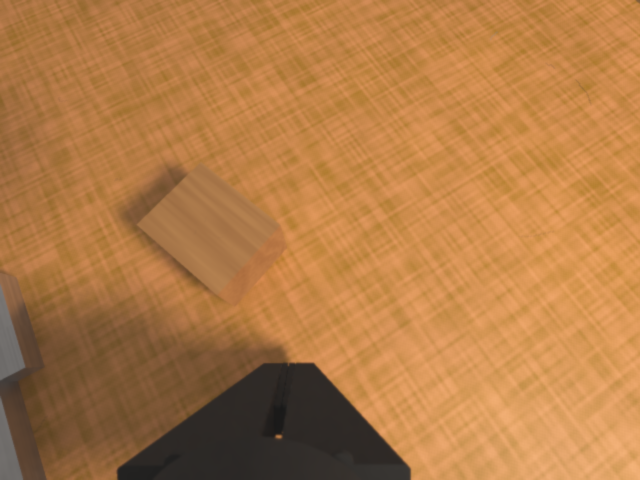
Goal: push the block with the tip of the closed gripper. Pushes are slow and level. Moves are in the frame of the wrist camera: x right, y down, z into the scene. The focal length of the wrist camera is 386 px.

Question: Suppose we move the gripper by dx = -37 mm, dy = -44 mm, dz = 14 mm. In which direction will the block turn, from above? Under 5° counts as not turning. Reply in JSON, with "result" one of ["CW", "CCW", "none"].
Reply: {"result": "CW"}

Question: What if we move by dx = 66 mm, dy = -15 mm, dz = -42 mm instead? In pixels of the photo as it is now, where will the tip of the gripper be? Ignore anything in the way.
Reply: (504, 372)
